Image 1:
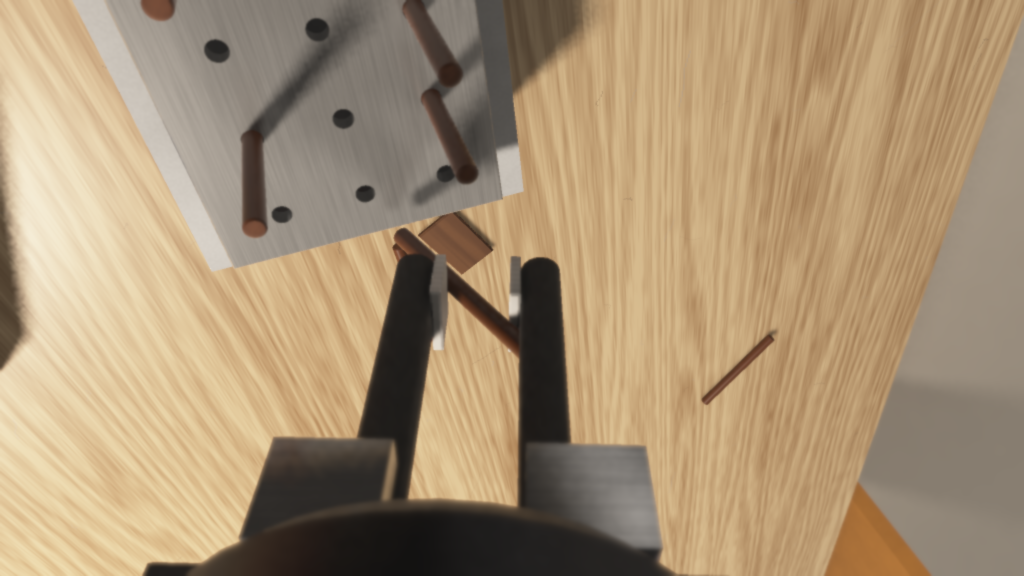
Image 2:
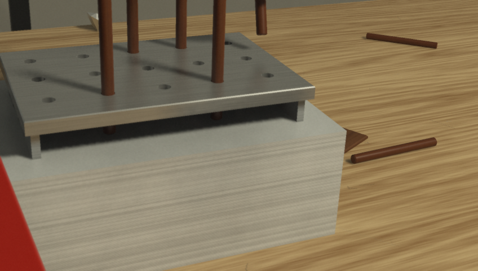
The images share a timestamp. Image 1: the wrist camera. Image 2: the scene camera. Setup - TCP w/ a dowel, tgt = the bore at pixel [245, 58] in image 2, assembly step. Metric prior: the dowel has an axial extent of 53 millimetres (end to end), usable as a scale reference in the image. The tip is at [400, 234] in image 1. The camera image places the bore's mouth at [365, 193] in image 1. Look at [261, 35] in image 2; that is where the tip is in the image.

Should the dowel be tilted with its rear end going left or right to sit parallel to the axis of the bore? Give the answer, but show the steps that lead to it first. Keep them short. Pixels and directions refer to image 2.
Tip at [261, 35]
10 mm back along its center line: [260, 11]
If it were straight, that would be at [263, 12]
The difference has a component of 2.3 px left
At about 2.36 px/mm, that's 2.3 / 2.36 = 1.0 mm
Its rear end leans asin(1.0 / 10) = 6° that way, so its tip points right
Answer: Right
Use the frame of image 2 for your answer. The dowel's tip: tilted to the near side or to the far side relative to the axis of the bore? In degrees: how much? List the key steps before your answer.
If it were straight, the dowel would be seen about 73° from end-on
It's seen about 94° from end-on
Its rear end leans 94 - 73 = 21° to the far side, so its tip points to the near side
Answer: Near side, 21°
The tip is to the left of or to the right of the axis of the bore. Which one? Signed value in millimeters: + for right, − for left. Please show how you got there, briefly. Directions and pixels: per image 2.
Tip at [261, 35], bore at [245, 58]
Gap along the axis ≈ 7.5 mm
Pushed straight in, it lands at [260, 51]
Its miss has a component of 14.9 px right
Scale that way ≈ 2.35 px/mm
Offset = 14.9 / 2.35 = 6.3 mm
Answer: 6.3
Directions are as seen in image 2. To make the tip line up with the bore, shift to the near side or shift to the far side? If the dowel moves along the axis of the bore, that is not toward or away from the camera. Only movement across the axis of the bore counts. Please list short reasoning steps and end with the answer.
Image 2: tip at [261, 35], bore at [245, 58]
Image 1: tip at [400, 234], bore at [365, 193]
Let g be the gap along the axis, d the offset away from image 2's camera, and s the offset to the right in image 2
s ≈ 6.3 mm
In image 2 it looks 10.2 mm out along the axis: 0.95 g + 0.32 d = 10.2
In image 1 it looks 6.1 mm across the axis (right is positive): 0.92 d - 0.4 s = 6.1
Solving: g = 7.6 mm, d = 9.4 mm
Answer: Near side
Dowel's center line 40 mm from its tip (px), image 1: [493, 320]
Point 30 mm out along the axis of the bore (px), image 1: [383, 263]
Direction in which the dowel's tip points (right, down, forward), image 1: [-0.61, -0.53, 0.59]
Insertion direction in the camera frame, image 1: [-0.28, -0.62, 0.73]
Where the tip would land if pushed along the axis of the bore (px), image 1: [395, 218]
